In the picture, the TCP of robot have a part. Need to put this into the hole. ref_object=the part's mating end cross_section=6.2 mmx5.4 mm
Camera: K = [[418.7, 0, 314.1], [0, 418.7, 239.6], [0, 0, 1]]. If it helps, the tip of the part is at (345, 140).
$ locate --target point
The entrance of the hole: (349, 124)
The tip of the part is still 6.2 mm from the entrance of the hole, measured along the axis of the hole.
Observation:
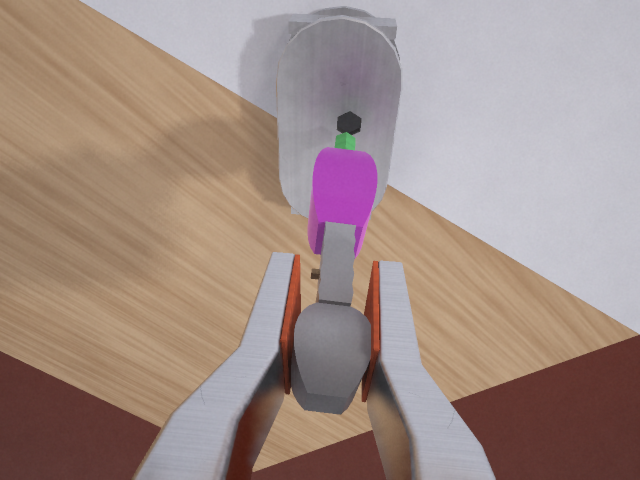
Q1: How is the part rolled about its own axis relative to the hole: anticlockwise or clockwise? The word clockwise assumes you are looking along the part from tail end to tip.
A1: Clockwise
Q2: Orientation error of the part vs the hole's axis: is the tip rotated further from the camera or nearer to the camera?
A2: Nearer
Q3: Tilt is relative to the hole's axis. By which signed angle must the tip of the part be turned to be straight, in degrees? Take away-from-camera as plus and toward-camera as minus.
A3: +10°
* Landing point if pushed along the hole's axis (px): (345, 131)
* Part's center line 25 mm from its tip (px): (340, 204)
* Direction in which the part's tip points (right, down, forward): [0.09, -0.76, 0.64]
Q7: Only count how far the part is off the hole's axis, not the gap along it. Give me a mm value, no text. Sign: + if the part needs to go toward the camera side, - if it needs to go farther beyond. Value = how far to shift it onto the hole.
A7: 2.2
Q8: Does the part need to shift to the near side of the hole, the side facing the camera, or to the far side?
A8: near
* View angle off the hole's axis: 24 degrees
